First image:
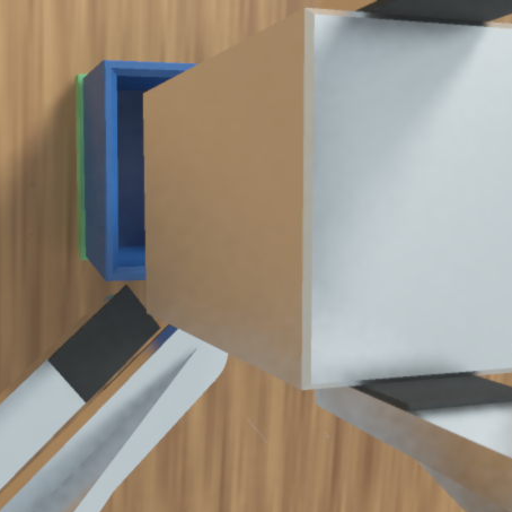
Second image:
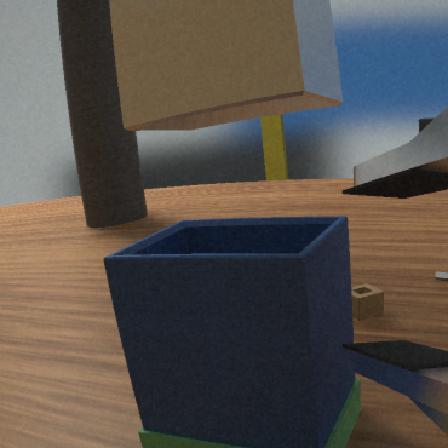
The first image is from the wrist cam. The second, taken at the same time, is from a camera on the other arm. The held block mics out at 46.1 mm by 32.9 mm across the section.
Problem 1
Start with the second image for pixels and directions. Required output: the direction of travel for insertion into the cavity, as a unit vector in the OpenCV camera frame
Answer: [0.09, 0.91, 0.41]
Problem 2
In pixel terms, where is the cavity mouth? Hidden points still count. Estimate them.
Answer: (229, 233)
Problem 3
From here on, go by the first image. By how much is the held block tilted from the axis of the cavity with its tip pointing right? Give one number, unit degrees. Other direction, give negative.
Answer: -4.6
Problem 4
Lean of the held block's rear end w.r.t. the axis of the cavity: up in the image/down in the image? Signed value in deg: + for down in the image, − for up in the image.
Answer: -3.5
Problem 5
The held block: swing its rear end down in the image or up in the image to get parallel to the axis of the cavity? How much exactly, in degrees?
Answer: 3.5° down
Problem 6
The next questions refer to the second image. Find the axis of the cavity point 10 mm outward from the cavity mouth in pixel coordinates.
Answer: (225, 197)
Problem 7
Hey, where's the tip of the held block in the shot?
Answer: (237, 114)
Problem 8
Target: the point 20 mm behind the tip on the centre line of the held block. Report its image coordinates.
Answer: (228, 39)
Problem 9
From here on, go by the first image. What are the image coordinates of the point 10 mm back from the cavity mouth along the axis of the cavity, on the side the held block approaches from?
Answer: (194, 174)
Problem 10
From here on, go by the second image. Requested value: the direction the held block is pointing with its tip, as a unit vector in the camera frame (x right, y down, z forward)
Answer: [0.12, 0.94, 0.32]
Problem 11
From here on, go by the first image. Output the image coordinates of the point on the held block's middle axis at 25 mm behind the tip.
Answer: (259, 204)
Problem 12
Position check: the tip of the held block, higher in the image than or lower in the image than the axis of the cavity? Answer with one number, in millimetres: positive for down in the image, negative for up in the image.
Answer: +5.9
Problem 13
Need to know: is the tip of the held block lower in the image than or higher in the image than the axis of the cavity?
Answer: Lower
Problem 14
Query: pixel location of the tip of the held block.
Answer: (216, 204)
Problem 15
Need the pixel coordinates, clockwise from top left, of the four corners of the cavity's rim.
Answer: (117, 75), (251, 79), (247, 264), (119, 267)
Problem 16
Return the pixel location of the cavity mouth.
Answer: (185, 173)
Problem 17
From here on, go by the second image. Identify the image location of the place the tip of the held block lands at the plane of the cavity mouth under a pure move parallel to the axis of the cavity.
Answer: (250, 233)
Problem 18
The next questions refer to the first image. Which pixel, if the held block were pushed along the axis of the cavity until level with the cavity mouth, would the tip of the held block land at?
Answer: (186, 197)
